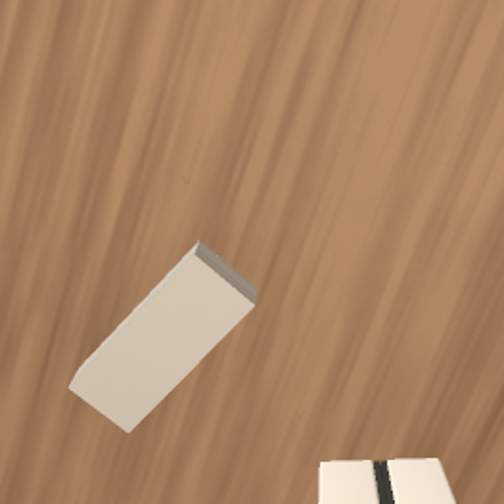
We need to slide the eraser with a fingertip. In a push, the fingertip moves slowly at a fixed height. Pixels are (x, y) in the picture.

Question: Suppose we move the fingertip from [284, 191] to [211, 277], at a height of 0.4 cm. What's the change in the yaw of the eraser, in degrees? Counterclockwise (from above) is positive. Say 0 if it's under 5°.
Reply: 0
